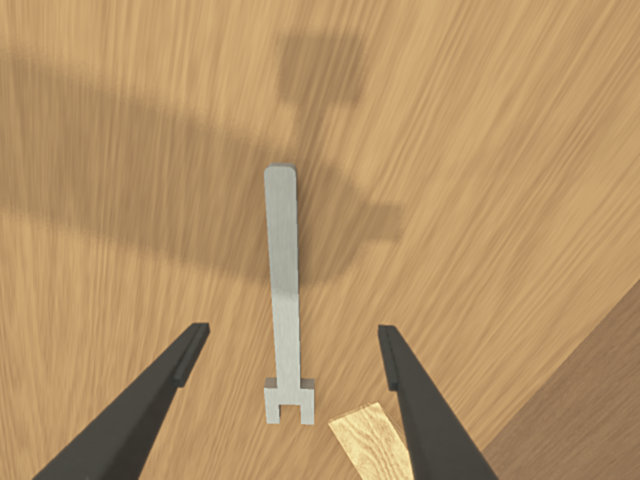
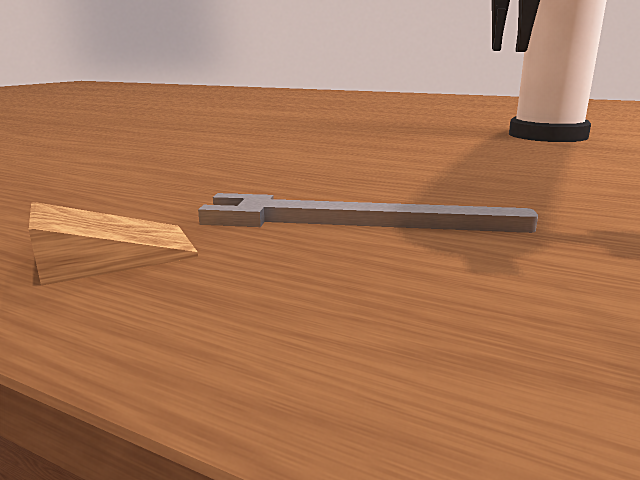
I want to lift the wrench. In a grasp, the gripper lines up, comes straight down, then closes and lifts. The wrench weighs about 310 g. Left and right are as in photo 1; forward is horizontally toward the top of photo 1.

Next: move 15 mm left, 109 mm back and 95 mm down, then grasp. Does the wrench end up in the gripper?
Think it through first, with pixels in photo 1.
Open fingertips: [253, 358] and [326, 359]
Their height above the table: 6 mm
Way in: clear.
The fingers overlap it by 4 mm from their tips.
Width at the pads: 16 mm
Once gripped, the pads press on it head-on.
Weight: about 310 g
Center of mass: [287, 327], 28 mm horizontally from the middle of where it's gripped
The pads can hold that.
Answer: Yes.
